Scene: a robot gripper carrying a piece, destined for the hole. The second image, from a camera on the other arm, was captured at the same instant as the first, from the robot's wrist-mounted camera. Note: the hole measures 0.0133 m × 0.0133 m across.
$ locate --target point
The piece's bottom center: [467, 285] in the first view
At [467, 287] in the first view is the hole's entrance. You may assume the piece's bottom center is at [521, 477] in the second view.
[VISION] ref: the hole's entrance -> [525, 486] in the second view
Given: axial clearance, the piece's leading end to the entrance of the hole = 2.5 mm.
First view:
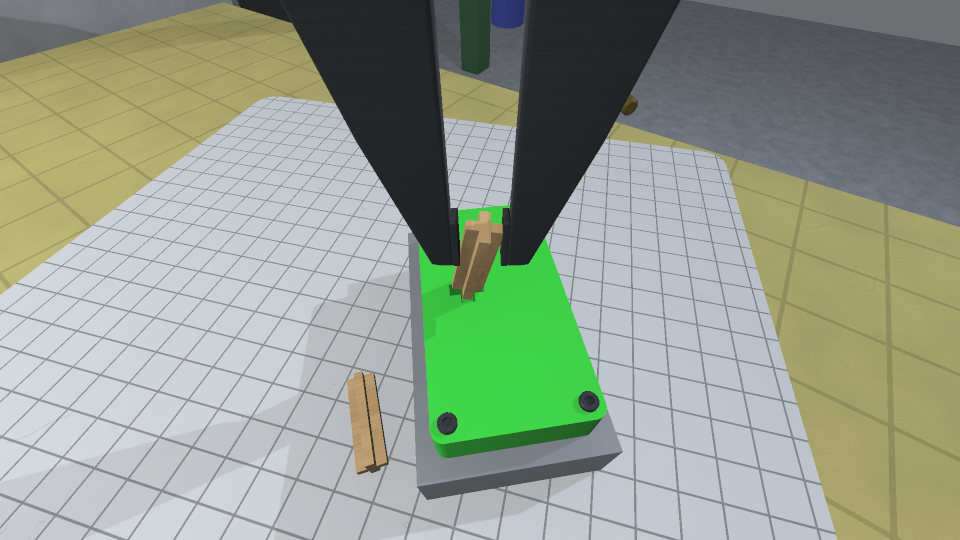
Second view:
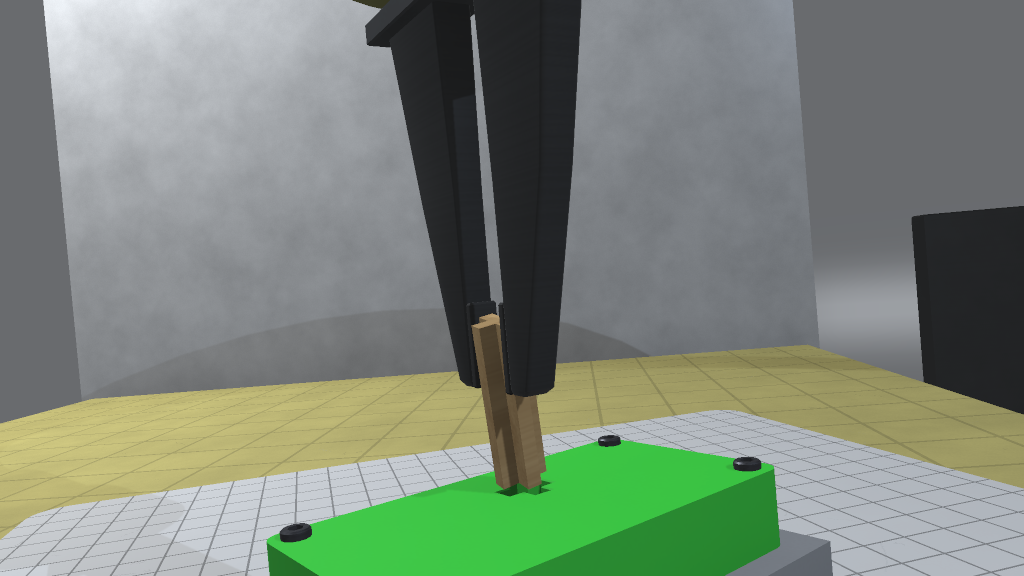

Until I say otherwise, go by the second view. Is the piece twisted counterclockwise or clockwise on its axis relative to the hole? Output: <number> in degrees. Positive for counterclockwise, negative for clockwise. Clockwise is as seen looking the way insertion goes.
-9

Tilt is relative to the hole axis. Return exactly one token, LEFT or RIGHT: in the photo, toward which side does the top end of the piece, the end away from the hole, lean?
LEFT

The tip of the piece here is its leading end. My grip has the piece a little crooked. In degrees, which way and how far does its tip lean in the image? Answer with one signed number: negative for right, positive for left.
-3°

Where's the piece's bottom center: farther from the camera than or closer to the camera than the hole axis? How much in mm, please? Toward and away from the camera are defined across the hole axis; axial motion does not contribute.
Closer, 1 mm

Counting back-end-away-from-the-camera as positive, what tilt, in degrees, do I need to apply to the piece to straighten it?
13 degrees

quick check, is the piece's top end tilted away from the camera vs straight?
no
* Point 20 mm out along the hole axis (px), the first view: [465, 254]
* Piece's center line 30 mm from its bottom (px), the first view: [480, 242]
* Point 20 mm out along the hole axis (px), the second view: [518, 402]
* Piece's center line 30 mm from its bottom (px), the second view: [503, 356]
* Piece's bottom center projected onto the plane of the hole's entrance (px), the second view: [522, 487]
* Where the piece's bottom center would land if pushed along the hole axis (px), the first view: [467, 289]

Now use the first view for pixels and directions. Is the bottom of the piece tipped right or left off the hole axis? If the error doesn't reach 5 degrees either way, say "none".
Left

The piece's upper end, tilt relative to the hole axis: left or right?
Right
